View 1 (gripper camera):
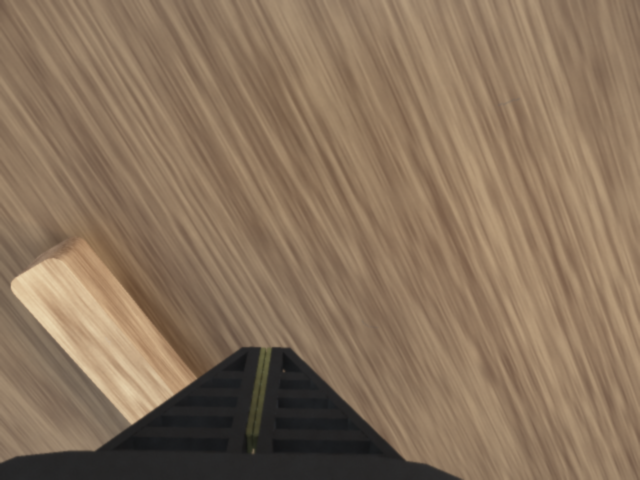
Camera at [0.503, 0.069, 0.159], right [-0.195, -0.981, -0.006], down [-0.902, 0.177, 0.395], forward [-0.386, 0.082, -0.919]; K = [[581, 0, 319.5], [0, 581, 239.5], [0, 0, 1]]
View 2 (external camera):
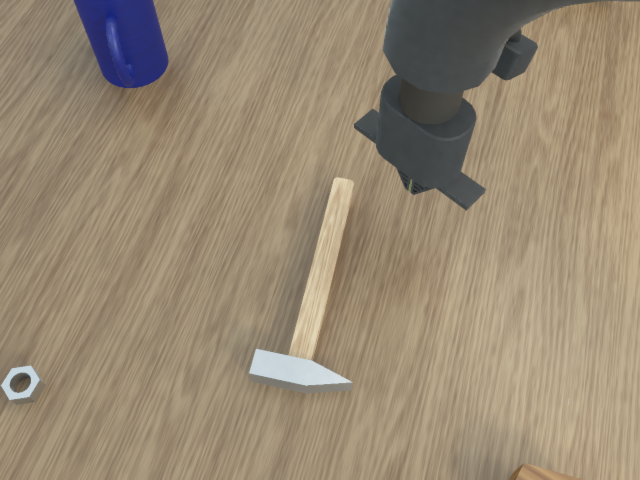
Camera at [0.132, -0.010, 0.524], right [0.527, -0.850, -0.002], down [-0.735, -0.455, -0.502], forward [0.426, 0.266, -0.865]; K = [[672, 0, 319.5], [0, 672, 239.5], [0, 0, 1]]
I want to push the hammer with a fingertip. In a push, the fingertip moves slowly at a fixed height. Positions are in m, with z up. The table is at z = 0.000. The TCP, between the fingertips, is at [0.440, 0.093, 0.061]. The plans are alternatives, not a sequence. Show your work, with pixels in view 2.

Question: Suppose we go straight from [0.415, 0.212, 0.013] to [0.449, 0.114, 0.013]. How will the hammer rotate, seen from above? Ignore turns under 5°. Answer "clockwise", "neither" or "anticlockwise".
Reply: Center of mass: [297, 358]
Path: [277, 183] to [388, 203]
Looking along the push, its line passes 0.160 m left of the center of mass.
Pushing on the left turns it clockwise.
Answer: clockwise

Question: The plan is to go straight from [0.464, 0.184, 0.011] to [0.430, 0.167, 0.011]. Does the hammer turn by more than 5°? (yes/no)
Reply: Center of mass: [297, 358]
Path: [331, 161] to [327, 194]
Looking along the push, its line passes 0.011 m left of the center of mass.
The fingertip meets that side 73° from head-on, so it slides along it, and the force ends up near the center of mass.
Answer: no

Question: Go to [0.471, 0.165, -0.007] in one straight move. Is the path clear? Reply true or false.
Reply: Path of the gripper's tip: [410, 190] to [352, 175]
Height above the table: 0.061 m to -0.007 m
After 0.094 m, a finger hits the table at [355, 177].
Answer: false

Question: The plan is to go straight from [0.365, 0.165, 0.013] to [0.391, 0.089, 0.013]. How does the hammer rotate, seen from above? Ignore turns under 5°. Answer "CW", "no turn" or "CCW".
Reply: Center of mass: [297, 358]
Path: [291, 246] to [381, 264]
Looking along the push, its line passes 0.098 m left of the center of mass.
Pushing on the left turns it clockwise.
Answer: CW

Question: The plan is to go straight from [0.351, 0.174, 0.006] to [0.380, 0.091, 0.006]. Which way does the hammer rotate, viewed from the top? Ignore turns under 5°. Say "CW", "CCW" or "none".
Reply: Center of mass: [297, 358]
Path: [274, 257] to [373, 276]
Looking along the push, its line passes 0.088 m left of the center of mass.
Pushing on the left turns it clockwise.
Answer: CW
